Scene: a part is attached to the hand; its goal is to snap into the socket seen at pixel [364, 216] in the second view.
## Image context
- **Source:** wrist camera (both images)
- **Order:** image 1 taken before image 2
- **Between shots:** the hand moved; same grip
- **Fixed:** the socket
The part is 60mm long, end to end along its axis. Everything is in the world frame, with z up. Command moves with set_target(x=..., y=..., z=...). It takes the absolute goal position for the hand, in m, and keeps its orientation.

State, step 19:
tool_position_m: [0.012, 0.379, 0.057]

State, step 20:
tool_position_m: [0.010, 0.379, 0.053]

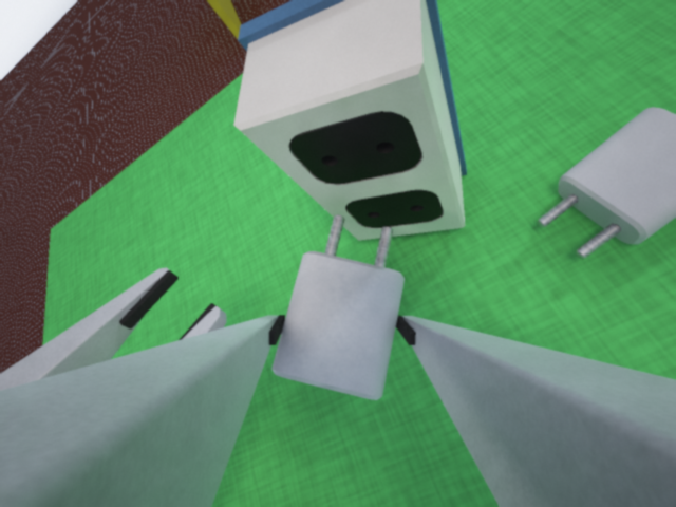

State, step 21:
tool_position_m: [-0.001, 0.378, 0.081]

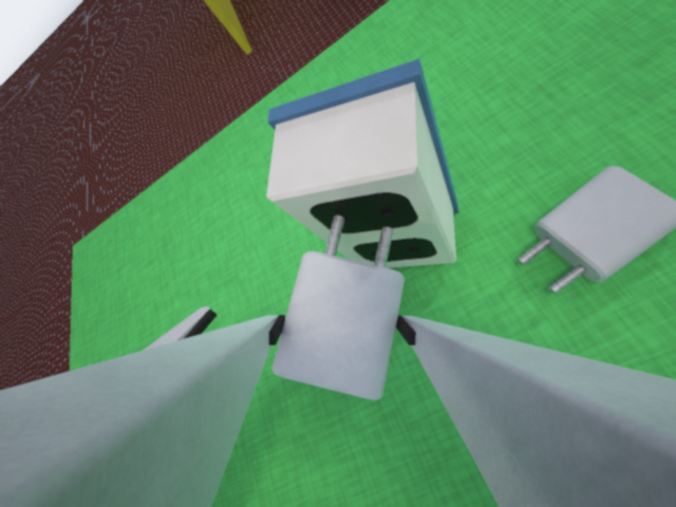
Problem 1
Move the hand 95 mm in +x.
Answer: set_target(x=0.094, y=0.378, z=0.081)
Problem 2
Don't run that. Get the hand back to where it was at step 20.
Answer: set_target(x=0.010, y=0.379, z=0.053)
